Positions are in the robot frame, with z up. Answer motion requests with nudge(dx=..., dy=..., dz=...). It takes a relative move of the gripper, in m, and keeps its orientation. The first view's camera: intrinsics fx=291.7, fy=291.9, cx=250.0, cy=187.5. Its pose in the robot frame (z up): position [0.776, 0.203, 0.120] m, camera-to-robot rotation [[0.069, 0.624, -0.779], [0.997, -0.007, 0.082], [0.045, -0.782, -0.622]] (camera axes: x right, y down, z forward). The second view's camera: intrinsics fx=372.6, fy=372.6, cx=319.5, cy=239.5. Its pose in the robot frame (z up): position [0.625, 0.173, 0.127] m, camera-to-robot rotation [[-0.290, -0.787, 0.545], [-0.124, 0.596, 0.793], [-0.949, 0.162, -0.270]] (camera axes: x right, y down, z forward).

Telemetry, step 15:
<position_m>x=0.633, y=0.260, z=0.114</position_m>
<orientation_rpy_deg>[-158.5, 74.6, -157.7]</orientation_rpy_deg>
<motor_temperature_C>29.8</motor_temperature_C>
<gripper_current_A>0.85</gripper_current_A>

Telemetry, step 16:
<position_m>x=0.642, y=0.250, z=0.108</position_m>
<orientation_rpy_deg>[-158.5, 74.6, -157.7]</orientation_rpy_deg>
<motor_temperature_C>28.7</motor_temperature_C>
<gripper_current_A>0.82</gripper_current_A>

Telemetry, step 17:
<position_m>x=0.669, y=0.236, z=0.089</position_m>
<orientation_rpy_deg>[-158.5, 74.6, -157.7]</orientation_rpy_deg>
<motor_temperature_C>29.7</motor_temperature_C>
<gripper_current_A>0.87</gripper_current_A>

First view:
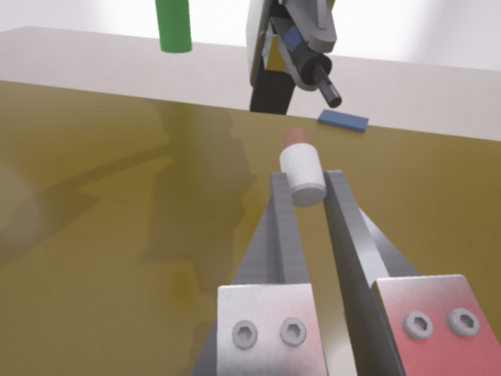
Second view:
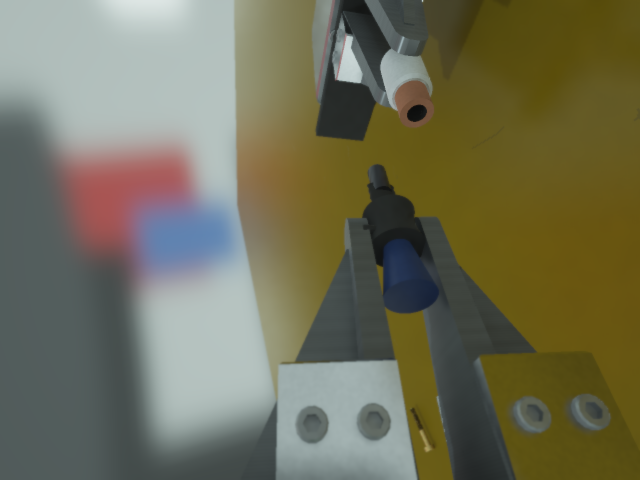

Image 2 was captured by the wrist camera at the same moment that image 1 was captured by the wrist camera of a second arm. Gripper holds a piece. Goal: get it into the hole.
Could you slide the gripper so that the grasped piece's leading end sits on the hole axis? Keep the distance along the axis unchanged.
nudge(dx=-0.002, dy=-0.013, dz=-0.008)
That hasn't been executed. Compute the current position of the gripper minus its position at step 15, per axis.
x=0.036, y=-0.024, z=-0.025
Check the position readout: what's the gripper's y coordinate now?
0.236
